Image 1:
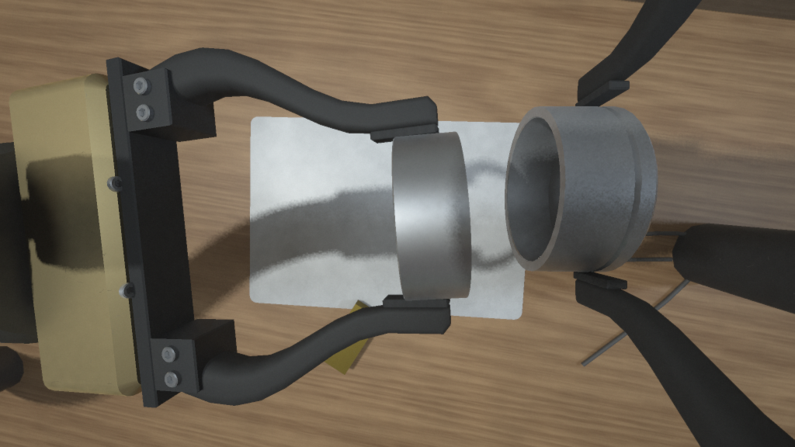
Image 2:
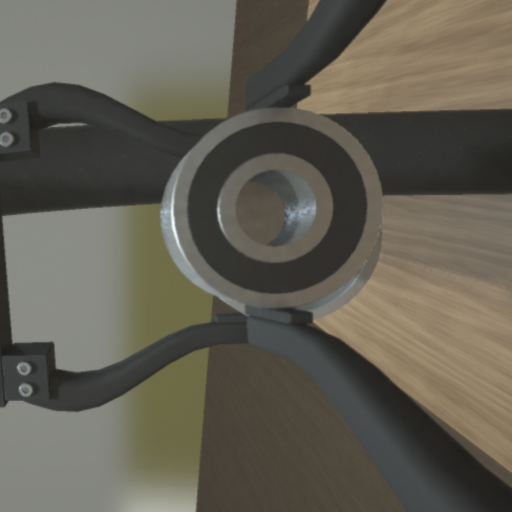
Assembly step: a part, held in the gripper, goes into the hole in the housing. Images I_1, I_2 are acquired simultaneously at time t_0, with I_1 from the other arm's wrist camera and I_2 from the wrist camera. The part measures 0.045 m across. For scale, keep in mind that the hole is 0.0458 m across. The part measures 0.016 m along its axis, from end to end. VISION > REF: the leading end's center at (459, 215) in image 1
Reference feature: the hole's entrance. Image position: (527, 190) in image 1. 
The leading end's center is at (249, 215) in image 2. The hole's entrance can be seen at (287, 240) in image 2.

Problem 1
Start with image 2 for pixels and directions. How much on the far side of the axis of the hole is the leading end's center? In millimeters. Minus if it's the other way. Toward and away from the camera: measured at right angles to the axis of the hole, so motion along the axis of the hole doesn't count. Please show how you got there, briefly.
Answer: Image 2: leading end at (249, 215), hole at (287, 240)
Image 1: leading end at (459, 215), hole at (527, 190)
Let g be the gap along the axis, d the offset away from image 2's camera, and s the offset downward in image 2
s ≈ -6.5 mm
In image 2 it looks -9.4 mm out along the axis: 0.33 g + 0.94 d + 0.06 s = -9.4
In image 1 it looks 17.5 mm out along the axis: 0.94 g + 0.33 d - 0.01 s = 17.5
Solving: g = 25.0 mm, d = -18.4 mm
So: -18.4

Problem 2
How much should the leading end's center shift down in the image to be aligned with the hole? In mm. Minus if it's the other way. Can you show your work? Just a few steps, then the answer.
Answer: Leading end at (249, 215), hole at (287, 240)
Gap along the axis ≈ 25.0 mm
Pushed straight in, it lands at (226, 216)
Its miss has a component of 21.3 px up in the image
Scale that way ≈ 3.27 px/mm
Offset = 21.3 / 3.27 = 6.5 mm
So: 6.5

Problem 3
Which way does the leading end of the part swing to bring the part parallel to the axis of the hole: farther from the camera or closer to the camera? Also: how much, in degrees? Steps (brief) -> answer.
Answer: Leading end at (249, 215)
10 mm back along its center line: (264, 210)
If it were straight, that would be at (262, 214)
The difference has a component of 2.2 px farther from the camera
At about 4.51 px/mm, that's 2.2 / 4.51 = 0.5 mm
Its rear end leans asin(0.5 / 10) = 3° that way, so its leading end points closer to the camera
So: Farther, 3°

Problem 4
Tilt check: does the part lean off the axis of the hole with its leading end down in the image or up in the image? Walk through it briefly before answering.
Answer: Leading end at (249, 215)
10 mm back along its center line: (264, 210)
If it were straight, that would be at (262, 214)
The difference has a component of 3.6 px up in the image
At about 4.29 px/mm, that's 3.6 / 4.29 = 0.8 mm
Its rear end leans asin(0.8 / 10) = 5° that way, so its leading end points down in the image
So: Down
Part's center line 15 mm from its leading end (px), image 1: (405, 218)
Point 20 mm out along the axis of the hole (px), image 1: (466, 190)
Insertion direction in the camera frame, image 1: [1.00, 0.01, -0.02]
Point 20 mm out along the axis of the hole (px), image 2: (315, 243)
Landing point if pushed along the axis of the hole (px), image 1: (550, 216)

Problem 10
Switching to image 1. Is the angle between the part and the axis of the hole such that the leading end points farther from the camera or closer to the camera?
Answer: Closer
